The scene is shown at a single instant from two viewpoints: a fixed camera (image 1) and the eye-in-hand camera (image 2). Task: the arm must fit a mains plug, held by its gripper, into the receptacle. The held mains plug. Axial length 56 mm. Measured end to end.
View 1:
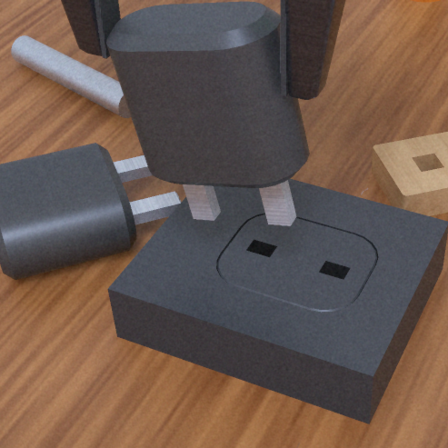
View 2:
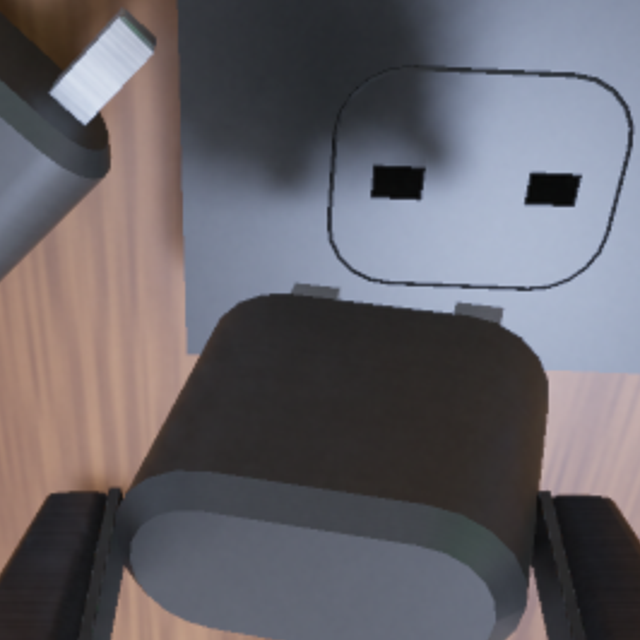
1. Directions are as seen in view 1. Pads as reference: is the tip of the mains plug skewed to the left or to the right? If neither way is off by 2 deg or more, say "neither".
Right
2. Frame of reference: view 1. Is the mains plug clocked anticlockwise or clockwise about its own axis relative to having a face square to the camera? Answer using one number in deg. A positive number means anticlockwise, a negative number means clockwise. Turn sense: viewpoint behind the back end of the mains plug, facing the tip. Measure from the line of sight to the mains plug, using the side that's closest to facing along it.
-33
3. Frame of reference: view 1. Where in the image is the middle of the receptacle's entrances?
[297, 259]
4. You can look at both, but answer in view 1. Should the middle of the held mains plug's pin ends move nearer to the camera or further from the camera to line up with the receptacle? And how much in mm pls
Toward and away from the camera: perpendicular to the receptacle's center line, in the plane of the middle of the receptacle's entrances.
3 mm further
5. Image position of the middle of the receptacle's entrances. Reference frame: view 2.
[475, 186]
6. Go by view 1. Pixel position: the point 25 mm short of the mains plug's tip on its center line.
[221, 136]
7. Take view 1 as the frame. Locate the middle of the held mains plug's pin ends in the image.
[244, 219]
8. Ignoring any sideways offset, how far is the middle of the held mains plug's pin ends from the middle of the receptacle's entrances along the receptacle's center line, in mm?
18 mm
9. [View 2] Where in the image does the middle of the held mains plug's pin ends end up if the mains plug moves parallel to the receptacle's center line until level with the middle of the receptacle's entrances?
[391, 240]
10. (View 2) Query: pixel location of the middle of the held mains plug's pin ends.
[397, 306]
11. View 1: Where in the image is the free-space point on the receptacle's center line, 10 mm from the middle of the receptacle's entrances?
[297, 231]
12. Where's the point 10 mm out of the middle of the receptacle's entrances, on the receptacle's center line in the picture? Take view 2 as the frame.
[483, 221]
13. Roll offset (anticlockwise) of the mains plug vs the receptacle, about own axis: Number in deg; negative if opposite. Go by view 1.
3
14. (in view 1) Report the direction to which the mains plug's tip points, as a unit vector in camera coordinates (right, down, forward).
[0.19, 0.80, 0.57]
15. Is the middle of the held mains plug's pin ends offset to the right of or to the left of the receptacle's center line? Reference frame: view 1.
Left
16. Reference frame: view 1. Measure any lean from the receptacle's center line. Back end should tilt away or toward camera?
toward
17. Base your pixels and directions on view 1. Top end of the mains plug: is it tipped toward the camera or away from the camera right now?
away
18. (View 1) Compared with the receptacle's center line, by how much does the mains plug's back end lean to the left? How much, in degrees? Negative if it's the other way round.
11
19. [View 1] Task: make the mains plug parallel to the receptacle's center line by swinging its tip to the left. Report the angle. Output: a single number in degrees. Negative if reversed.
11
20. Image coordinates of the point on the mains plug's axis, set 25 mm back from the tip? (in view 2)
[363, 412]
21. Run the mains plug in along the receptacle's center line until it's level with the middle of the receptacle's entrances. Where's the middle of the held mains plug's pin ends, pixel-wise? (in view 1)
[247, 268]
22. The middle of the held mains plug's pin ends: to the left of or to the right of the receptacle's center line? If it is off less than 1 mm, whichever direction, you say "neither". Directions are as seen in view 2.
Left
